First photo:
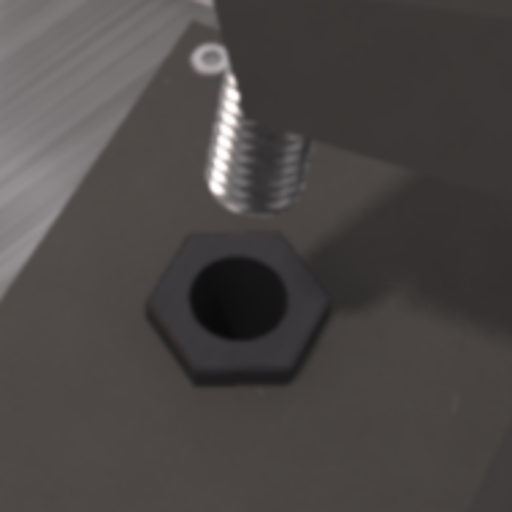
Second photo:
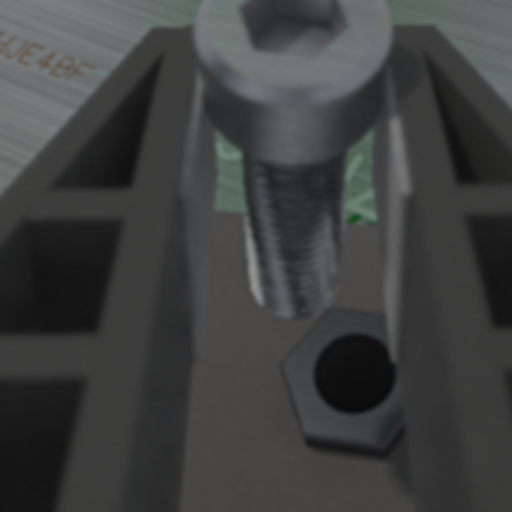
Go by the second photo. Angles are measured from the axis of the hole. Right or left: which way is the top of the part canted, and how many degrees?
Right, 7 degrees
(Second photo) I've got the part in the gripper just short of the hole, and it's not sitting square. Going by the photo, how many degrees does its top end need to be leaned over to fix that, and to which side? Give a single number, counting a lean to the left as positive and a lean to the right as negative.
7°
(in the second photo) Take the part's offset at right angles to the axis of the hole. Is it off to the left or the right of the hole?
left
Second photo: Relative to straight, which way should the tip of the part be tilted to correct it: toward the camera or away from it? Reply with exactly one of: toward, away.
toward
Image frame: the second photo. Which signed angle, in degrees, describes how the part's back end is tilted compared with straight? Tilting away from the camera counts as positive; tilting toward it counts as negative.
-7°
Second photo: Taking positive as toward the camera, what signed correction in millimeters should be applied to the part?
-1.1 mm
